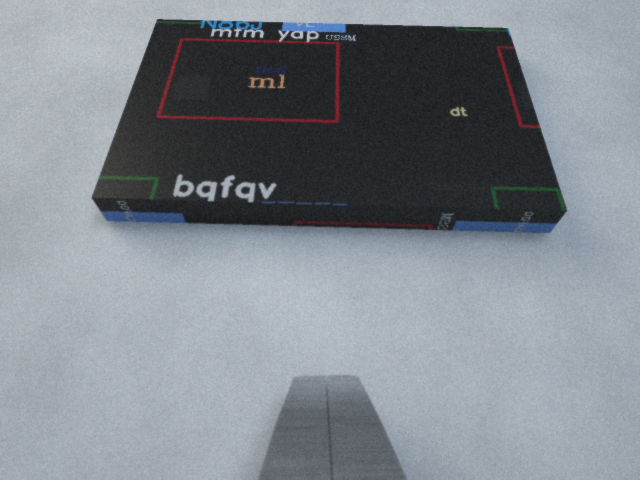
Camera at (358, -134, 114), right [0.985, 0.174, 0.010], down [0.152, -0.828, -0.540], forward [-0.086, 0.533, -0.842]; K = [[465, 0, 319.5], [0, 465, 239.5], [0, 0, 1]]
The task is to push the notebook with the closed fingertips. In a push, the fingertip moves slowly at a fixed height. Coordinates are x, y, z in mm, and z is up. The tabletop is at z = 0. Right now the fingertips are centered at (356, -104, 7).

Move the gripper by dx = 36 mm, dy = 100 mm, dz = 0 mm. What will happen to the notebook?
It slides, and turns counterclockwise by about 30° (seen from above).

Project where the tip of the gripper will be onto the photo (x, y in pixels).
(481, 108)

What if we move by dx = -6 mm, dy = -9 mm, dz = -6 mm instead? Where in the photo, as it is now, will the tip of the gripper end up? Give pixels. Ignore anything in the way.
(294, 425)

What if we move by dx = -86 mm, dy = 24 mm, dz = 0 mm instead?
(28, 240)
